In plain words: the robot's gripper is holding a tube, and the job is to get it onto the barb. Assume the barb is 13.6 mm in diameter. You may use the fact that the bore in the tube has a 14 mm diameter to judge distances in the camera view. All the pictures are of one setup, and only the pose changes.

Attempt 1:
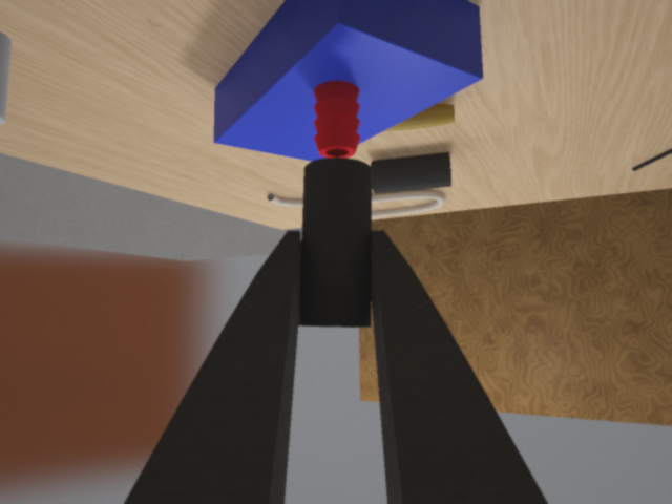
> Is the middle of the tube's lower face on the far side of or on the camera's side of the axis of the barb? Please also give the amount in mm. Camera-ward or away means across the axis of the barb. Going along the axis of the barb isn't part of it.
Camera's side, 4.5 mm
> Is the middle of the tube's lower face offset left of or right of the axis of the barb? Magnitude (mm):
Right, 0.1 mm
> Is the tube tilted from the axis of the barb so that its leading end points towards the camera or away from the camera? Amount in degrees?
Away, 3°
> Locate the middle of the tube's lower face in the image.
(338, 169)
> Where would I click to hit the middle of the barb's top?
(337, 152)
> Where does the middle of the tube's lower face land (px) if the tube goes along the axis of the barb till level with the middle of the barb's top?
(337, 147)

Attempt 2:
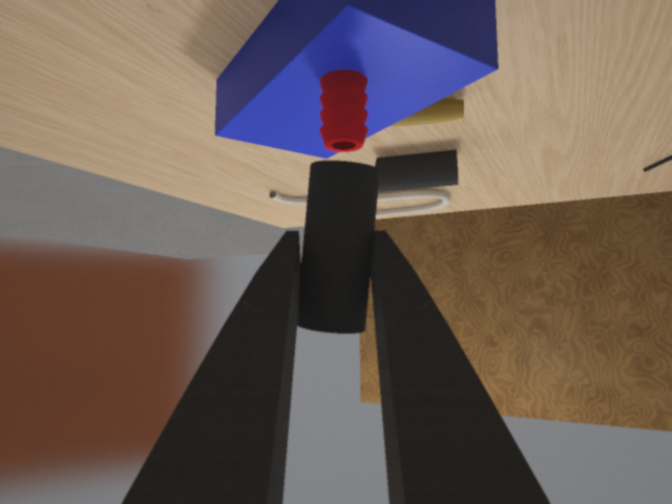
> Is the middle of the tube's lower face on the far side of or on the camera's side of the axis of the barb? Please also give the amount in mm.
Camera's side, 2.2 mm
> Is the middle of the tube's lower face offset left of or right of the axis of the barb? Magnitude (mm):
Right, 0.3 mm
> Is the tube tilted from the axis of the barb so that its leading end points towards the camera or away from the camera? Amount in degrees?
Towards, 8°
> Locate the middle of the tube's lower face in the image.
(345, 167)
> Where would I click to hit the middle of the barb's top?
(343, 145)
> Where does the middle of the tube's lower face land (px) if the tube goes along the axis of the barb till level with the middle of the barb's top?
(345, 142)

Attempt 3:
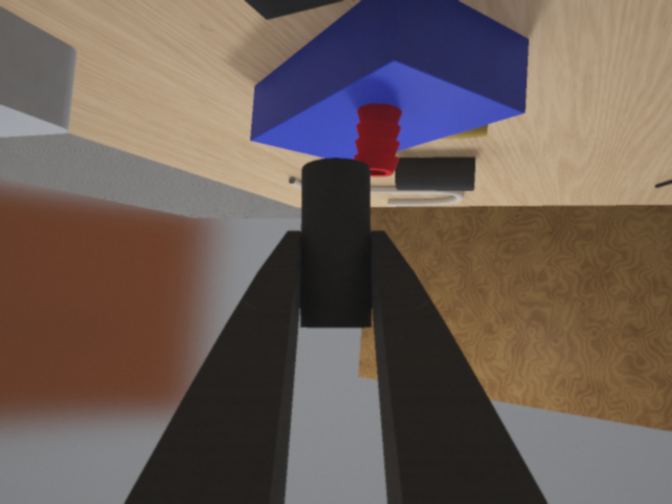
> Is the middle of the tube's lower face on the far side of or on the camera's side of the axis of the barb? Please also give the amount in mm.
Camera's side, 10.8 mm
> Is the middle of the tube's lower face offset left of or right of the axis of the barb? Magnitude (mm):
Left, 11.3 mm
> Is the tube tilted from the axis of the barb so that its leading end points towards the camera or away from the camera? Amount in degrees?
Away, 4°
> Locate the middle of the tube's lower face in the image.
(336, 168)
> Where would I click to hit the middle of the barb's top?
(375, 172)
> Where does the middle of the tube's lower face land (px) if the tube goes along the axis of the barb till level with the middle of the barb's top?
(336, 161)

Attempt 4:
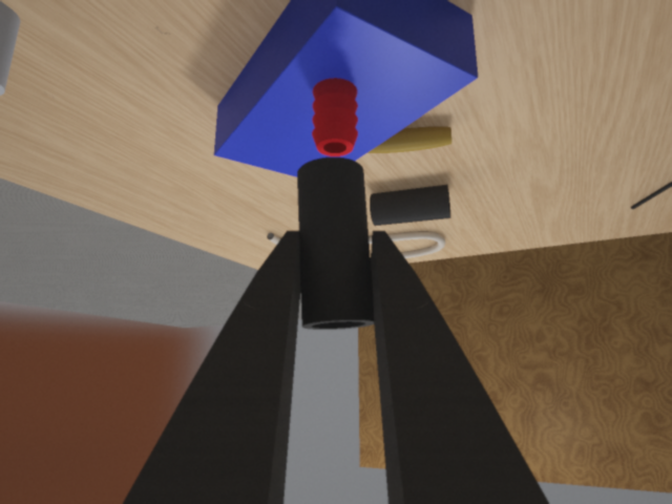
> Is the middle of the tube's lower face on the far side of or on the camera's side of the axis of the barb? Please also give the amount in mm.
Camera's side, 1.1 mm
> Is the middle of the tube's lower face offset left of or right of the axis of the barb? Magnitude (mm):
Left, 1.3 mm
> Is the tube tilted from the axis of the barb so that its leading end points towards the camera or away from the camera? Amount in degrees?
0°
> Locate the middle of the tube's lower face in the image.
(330, 172)
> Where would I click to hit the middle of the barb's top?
(335, 147)
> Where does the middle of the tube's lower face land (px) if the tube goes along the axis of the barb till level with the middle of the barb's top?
(330, 146)

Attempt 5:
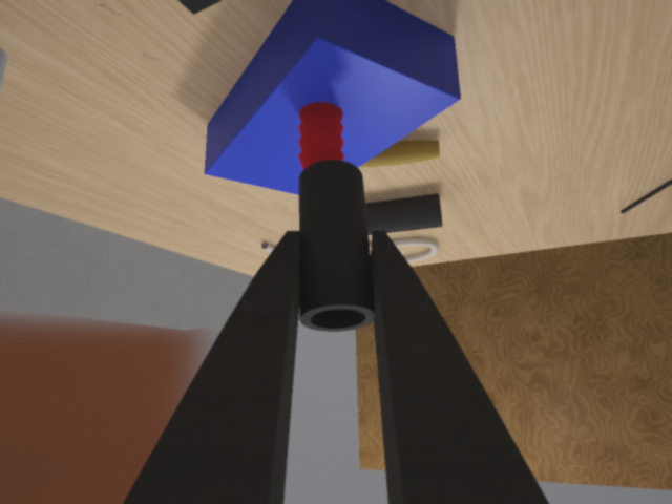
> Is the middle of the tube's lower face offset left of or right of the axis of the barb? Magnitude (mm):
Right, 2.7 mm
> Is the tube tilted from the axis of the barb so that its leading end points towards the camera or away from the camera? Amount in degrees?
Away, 13°
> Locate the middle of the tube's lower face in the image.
(331, 179)
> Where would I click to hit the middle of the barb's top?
(321, 170)
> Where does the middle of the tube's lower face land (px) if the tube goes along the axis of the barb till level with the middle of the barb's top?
(330, 170)

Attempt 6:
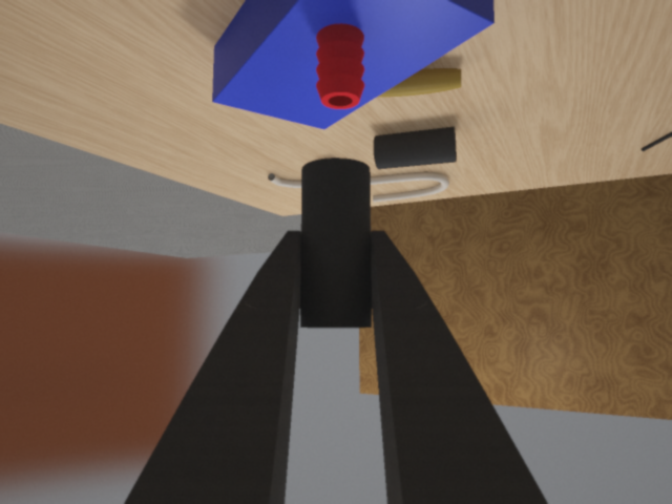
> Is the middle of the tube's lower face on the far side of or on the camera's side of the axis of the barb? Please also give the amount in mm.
Far side, 2.1 mm
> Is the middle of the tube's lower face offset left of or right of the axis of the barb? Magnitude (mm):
Left, 1.2 mm
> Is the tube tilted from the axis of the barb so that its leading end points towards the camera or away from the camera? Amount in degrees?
0°
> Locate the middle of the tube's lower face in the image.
(336, 168)
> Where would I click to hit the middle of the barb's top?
(340, 101)
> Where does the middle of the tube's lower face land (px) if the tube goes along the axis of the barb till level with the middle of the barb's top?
(336, 104)

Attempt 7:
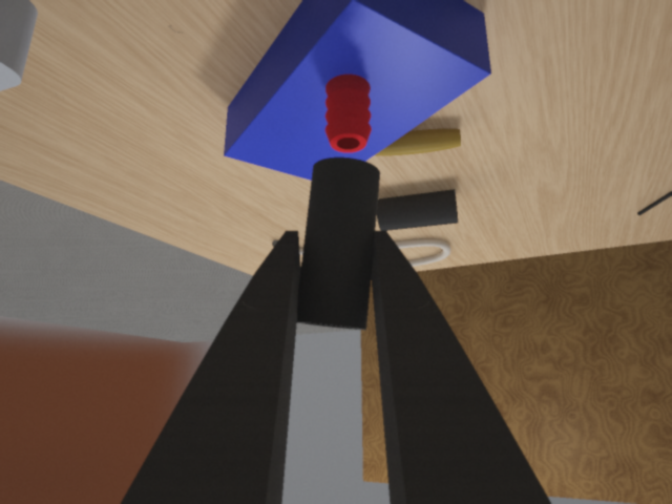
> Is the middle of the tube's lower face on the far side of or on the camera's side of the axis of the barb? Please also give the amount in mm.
Camera's side, 2.0 mm
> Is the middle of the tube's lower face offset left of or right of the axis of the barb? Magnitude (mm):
Left, 0.5 mm
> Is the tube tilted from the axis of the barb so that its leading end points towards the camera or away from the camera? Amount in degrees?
Towards, 7°
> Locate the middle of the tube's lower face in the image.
(346, 170)
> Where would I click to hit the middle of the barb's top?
(348, 143)
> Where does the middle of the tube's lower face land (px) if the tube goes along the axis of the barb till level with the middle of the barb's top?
(346, 139)

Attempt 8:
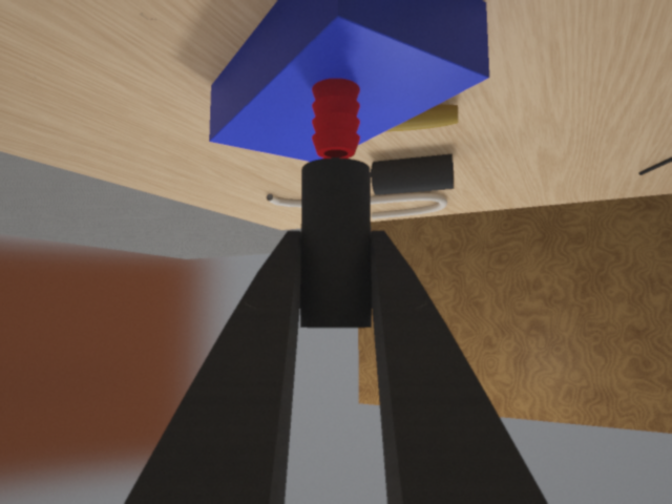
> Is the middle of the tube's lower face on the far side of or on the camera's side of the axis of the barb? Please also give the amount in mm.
0.0 mm
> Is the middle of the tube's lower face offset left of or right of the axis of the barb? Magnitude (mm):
0.0 mm
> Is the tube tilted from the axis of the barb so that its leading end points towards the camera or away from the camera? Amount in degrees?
0°
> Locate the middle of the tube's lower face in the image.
(336, 168)
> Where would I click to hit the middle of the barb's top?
(336, 153)
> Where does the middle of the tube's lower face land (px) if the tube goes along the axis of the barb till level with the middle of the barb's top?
(336, 153)
